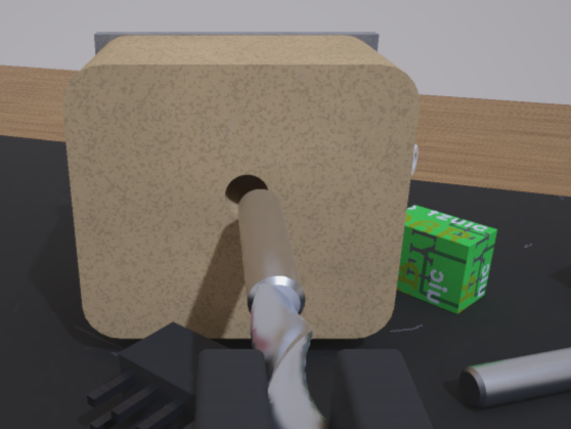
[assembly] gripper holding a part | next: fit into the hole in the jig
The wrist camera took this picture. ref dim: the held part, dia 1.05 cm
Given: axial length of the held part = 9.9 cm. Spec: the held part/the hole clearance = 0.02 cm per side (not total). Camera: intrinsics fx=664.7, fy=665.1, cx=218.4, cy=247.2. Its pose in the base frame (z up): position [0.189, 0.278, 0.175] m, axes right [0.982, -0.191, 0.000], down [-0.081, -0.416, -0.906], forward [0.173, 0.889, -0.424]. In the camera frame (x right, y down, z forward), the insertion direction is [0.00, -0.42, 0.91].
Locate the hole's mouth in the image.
(247, 195)
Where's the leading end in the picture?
(259, 208)
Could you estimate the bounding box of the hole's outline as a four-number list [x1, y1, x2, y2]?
[225, 174, 269, 215]
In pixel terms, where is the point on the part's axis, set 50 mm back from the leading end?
(279, 320)
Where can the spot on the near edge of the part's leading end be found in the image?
(257, 191)
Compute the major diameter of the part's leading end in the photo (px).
35 px
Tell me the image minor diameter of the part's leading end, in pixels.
32 px
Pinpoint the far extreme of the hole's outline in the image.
(249, 215)
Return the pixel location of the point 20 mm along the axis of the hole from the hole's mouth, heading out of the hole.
(250, 227)
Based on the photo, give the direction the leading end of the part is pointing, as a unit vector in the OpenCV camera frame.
[-0.01, -0.44, 0.90]
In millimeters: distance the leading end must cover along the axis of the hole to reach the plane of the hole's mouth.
6 mm
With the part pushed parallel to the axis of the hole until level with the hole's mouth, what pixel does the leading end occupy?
(258, 198)
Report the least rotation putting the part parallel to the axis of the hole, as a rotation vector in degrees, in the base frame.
[-1, 0, -1]
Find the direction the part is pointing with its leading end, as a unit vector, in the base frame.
[0.18, 0.98, 0.02]
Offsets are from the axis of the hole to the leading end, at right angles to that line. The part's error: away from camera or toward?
Away from the camera.
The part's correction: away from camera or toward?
Toward the camera.
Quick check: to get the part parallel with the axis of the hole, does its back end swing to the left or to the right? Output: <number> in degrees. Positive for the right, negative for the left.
-1
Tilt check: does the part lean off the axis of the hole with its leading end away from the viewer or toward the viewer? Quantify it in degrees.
Toward, 1°
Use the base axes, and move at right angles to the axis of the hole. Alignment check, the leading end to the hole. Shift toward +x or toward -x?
-x
